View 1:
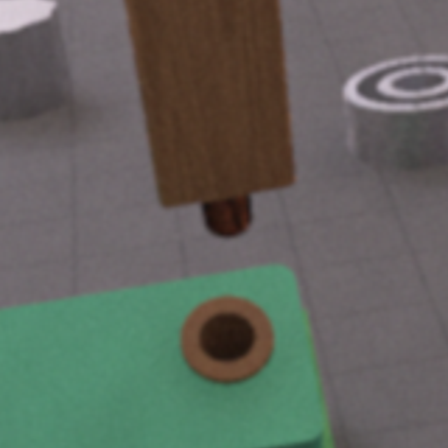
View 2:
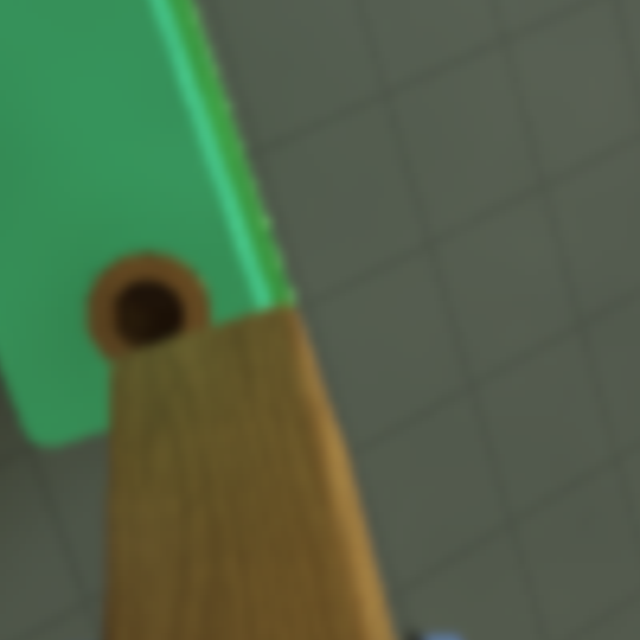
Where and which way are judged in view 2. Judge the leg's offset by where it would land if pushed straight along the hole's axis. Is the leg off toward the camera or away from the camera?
toward the camera

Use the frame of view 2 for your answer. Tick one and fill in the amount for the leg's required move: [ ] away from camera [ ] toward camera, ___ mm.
Away from camera, 1 mm

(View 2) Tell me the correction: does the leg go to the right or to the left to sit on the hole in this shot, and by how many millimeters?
To the left, 9 millimeters

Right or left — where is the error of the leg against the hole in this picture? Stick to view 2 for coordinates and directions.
Right

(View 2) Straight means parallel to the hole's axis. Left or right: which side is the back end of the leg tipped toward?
Right

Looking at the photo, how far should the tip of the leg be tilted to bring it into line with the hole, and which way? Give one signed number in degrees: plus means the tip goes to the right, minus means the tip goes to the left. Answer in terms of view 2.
2°

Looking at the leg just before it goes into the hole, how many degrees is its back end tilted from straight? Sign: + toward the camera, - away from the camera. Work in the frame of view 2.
+2°

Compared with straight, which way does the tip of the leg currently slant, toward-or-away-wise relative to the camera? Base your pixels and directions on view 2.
Away from the camera
